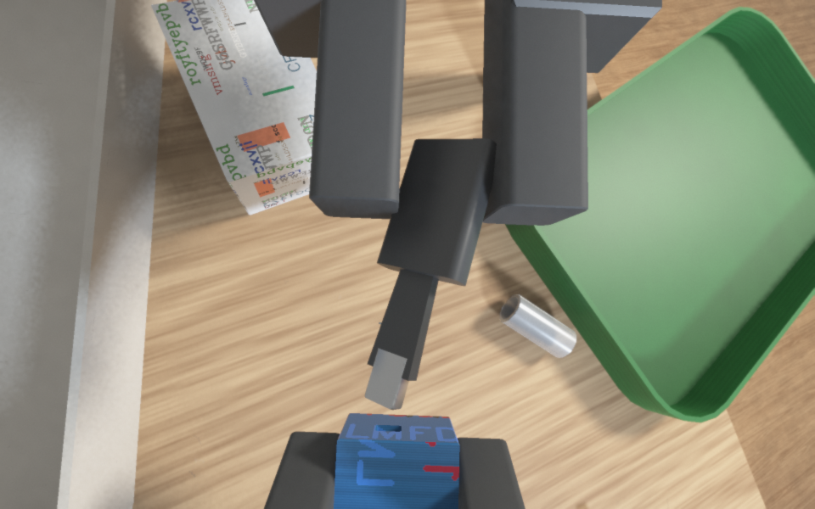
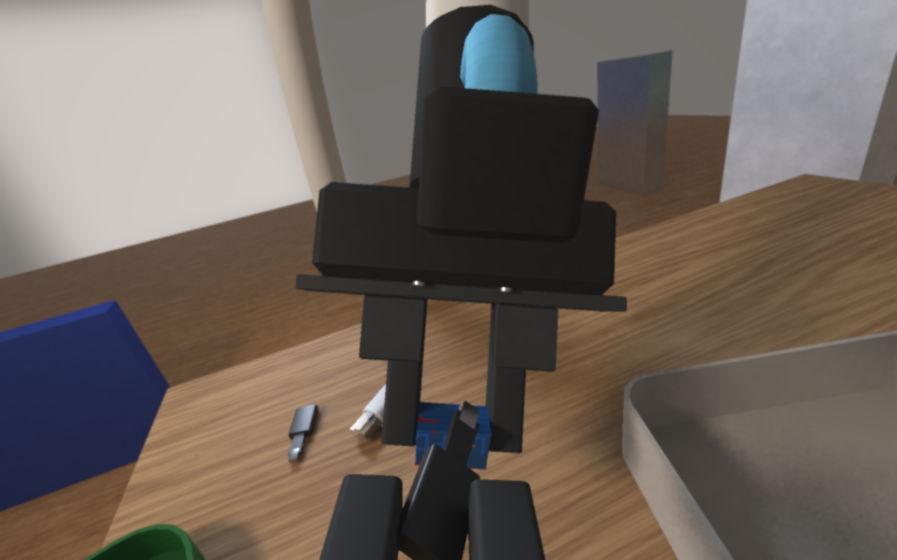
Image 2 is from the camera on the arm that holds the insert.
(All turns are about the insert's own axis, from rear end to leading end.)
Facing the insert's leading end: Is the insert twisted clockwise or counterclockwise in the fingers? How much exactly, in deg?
counterclockwise, 31°
